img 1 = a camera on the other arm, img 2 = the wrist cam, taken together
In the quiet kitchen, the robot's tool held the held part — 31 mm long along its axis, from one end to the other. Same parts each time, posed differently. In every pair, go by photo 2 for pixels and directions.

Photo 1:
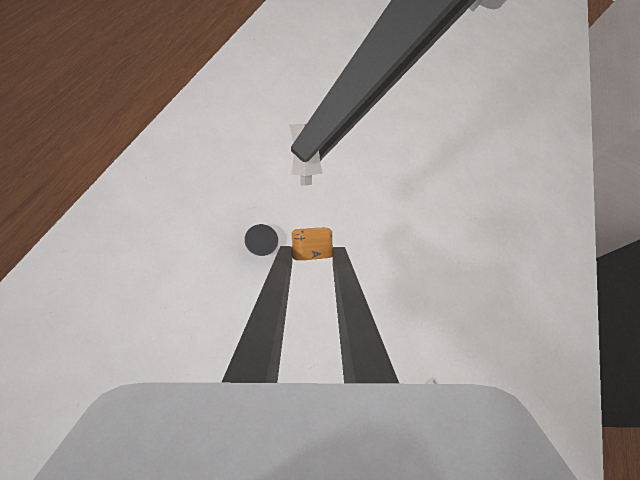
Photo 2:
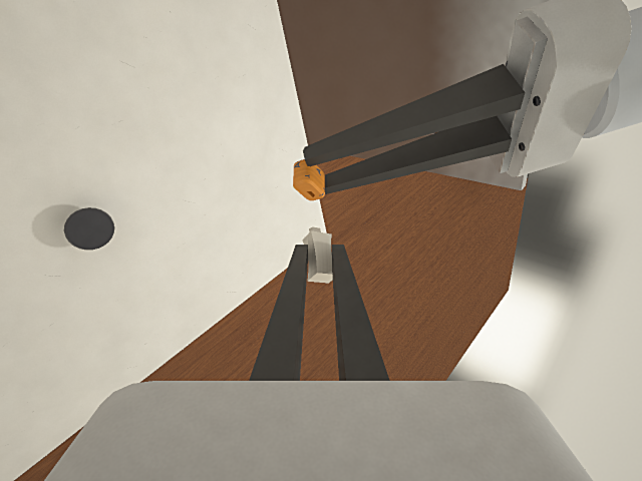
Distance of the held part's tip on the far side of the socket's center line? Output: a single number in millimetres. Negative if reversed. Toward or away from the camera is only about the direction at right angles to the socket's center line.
-1.5

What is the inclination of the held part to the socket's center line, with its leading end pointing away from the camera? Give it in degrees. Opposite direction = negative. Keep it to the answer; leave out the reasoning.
4

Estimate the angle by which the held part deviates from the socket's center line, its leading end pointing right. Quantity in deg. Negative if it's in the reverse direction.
-8

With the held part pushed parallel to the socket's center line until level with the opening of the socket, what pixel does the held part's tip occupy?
(315, 192)

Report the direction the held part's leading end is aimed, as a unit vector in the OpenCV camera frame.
[-0.14, -0.87, 0.48]

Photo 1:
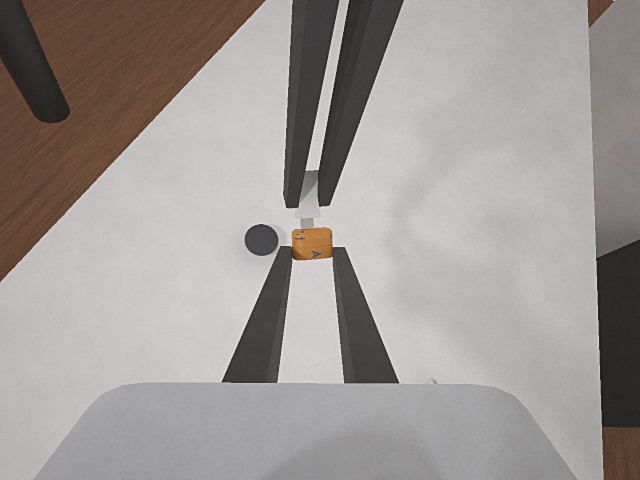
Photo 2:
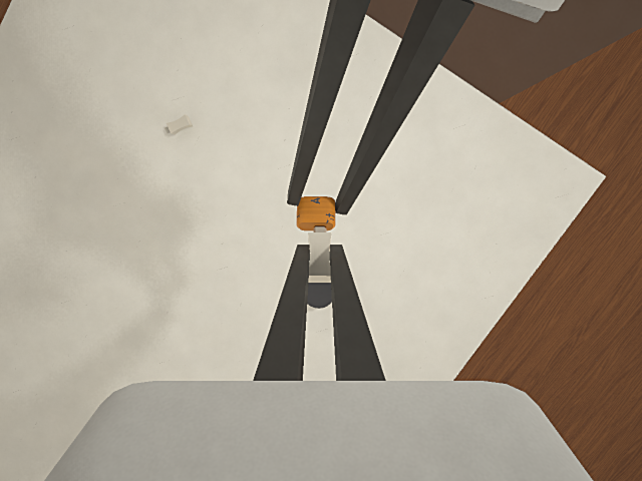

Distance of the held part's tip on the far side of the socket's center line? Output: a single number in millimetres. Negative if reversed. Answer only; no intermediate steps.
0.0

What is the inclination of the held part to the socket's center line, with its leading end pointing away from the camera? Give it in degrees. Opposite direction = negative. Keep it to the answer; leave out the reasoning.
0

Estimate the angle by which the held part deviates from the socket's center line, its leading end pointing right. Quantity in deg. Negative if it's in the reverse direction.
0

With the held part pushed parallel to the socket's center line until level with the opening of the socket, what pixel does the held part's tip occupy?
(319, 226)

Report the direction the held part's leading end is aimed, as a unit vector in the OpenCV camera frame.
[0.00, -0.90, 0.43]

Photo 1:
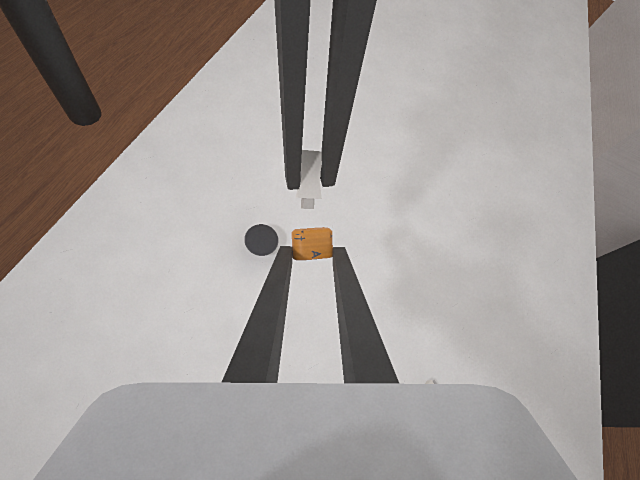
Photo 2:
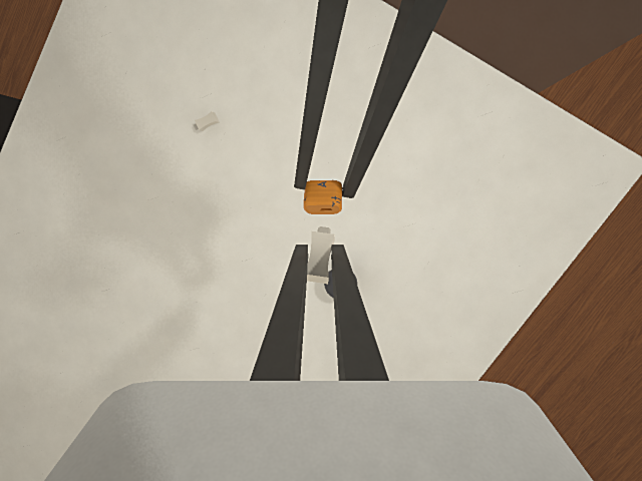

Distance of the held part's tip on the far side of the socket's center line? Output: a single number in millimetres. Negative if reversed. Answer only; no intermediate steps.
1.4

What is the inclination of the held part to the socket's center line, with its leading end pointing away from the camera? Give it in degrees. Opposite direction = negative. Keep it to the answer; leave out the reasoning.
0

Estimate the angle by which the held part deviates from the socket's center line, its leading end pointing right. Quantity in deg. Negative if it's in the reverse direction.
6

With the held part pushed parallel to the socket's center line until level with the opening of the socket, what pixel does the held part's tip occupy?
(325, 210)

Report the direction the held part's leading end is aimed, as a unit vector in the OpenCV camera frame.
[0.15, -0.90, 0.42]

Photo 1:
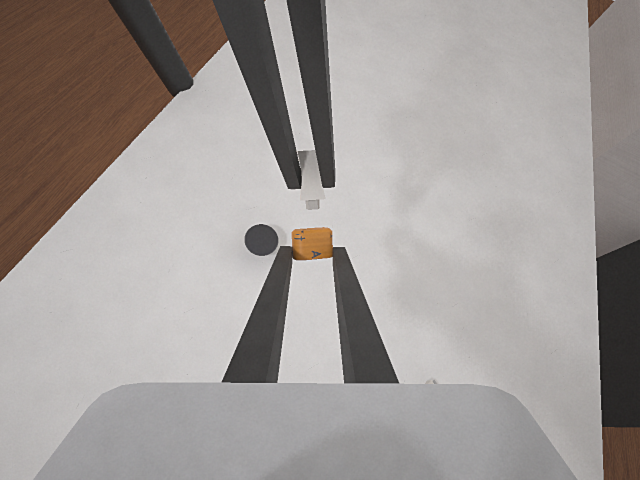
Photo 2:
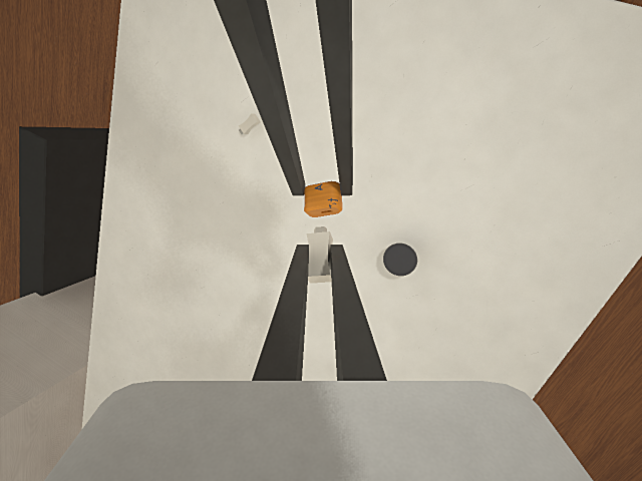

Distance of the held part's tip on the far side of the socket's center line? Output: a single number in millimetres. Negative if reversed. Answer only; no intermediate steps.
-2.7

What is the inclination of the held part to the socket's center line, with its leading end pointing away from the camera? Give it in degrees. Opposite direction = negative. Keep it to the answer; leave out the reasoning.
6

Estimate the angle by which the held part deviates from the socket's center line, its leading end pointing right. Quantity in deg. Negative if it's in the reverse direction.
0

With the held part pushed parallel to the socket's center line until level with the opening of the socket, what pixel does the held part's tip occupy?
(320, 209)

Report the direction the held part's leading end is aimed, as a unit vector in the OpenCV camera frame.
[0.00, -0.90, 0.43]
